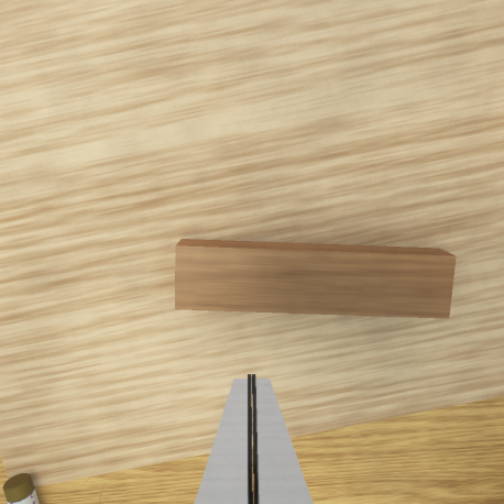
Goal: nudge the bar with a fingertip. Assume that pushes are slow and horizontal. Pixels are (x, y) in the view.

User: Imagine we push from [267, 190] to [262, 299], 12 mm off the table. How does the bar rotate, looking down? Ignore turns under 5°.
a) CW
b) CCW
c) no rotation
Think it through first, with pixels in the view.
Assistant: In the view, it goes mostly down.
The center of mass is at [311, 277].
The push's line passes left of the center of mass.
Pushing down, left of the center of mass, turns it counterclockwise.
Answer: b
